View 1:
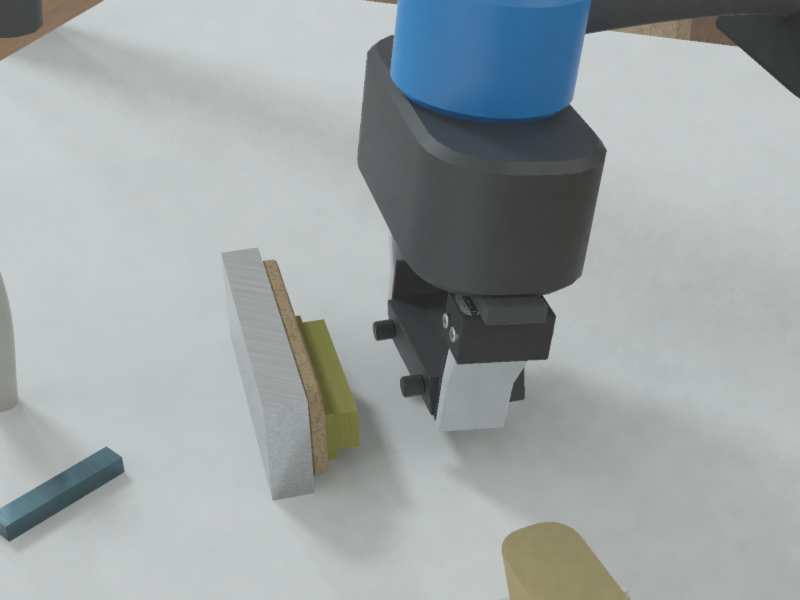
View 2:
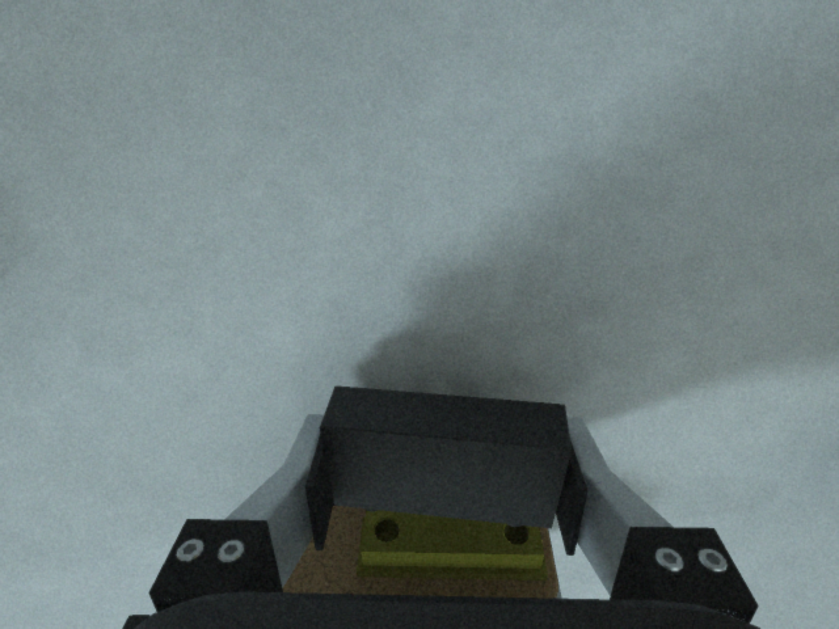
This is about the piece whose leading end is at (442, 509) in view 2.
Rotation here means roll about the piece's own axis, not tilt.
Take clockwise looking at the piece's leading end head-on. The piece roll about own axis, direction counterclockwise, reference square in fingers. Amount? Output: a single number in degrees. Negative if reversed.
5.7
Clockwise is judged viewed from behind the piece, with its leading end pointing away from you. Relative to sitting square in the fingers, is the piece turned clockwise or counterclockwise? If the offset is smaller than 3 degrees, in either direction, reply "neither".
Clockwise
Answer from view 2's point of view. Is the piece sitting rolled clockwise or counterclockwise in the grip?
Clockwise
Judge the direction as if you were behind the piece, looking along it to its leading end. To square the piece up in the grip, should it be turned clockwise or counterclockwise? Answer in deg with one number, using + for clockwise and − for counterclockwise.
-5.7
